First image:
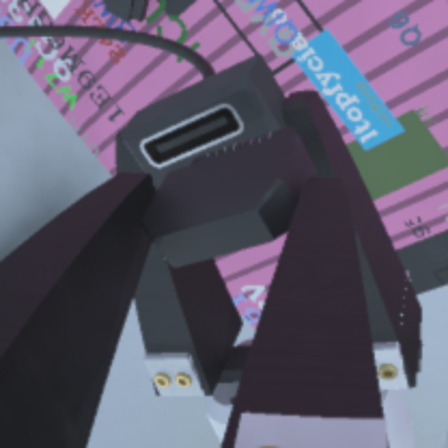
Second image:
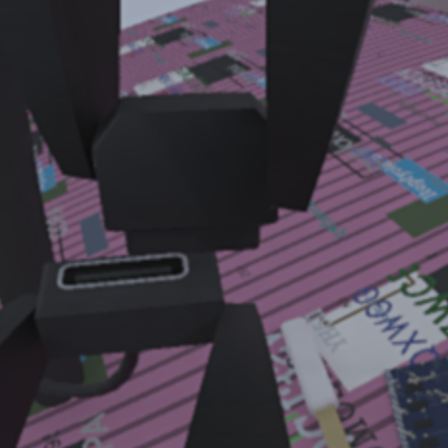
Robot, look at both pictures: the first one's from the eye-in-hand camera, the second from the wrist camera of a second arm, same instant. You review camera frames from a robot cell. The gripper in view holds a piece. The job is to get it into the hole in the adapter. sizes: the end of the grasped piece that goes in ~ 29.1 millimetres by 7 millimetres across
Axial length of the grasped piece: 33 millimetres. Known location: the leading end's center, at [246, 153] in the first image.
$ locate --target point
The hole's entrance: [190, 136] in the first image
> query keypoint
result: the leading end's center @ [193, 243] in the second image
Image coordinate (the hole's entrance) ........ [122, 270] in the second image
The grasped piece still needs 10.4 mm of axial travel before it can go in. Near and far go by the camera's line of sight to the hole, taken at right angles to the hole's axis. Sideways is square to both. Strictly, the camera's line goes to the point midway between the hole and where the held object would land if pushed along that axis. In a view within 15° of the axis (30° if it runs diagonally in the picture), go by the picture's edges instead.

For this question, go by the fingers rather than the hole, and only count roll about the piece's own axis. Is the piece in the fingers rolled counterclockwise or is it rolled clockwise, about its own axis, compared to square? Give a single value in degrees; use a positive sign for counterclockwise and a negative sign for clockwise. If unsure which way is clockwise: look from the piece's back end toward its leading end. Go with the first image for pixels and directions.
20
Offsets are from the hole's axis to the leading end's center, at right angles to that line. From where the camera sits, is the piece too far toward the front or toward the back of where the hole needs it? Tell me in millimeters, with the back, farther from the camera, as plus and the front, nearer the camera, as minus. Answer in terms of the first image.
-10.6 mm
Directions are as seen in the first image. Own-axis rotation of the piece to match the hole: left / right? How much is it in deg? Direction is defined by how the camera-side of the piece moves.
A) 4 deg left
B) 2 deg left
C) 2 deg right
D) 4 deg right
A
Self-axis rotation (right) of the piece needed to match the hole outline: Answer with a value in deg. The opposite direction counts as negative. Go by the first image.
-4
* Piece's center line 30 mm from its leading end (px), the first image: [215, 230]
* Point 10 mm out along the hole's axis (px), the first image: [178, 157]
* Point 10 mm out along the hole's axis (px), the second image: [116, 236]
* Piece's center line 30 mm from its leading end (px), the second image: [186, 117]
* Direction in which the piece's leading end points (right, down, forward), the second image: [-0.07, 0.79, 0.61]
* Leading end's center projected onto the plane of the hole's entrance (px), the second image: [195, 280]
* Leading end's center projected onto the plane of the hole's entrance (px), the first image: [254, 132]
